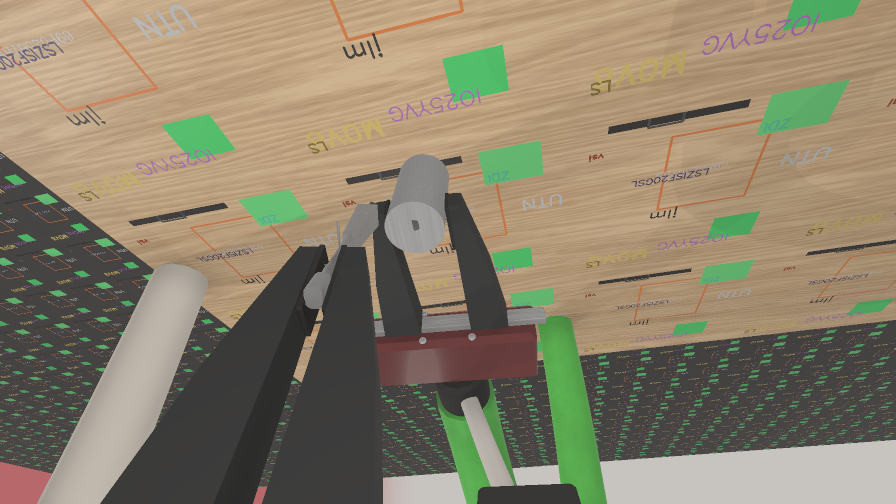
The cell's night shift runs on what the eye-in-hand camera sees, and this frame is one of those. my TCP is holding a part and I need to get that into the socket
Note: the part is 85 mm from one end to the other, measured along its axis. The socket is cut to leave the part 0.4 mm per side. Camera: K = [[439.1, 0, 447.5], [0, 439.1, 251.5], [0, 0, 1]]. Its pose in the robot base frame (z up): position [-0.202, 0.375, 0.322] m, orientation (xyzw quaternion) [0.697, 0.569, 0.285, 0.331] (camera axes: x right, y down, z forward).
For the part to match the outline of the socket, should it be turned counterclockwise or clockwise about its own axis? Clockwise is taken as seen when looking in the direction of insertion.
counterclockwise
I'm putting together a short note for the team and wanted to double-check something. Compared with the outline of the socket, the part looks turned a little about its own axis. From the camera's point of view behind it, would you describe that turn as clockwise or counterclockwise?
Clockwise
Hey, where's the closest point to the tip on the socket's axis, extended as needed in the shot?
[415, 229]
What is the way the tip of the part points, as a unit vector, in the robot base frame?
[0.46, -0.01, -0.89]
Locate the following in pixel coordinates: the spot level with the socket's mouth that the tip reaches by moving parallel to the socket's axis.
[374, 203]
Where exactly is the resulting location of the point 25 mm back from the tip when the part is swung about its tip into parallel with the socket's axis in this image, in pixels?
[363, 235]
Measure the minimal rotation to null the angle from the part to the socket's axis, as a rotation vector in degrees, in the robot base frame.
[0, 10, 0]
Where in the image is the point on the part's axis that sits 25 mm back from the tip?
[360, 226]
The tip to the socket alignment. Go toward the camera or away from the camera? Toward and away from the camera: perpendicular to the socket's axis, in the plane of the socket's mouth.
away
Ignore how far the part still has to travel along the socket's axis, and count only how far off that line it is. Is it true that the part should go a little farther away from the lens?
Yes
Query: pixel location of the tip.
[373, 206]
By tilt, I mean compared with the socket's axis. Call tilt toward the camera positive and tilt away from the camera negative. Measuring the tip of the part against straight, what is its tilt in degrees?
-9°
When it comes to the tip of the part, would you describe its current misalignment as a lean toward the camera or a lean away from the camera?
Away
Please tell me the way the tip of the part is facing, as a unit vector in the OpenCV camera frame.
[0.06, -0.42, 0.90]
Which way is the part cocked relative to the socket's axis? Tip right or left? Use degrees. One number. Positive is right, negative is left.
4
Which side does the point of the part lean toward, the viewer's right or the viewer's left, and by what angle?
The viewer's right, 4°
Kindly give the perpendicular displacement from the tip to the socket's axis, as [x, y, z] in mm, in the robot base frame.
[14.7, 16.9, 4.6]
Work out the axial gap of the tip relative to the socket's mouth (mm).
4
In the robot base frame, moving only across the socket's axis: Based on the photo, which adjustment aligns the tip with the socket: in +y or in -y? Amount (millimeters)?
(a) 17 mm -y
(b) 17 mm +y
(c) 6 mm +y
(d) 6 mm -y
b
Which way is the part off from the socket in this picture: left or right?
left
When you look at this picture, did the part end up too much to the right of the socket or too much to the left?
left
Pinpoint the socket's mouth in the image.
[415, 225]
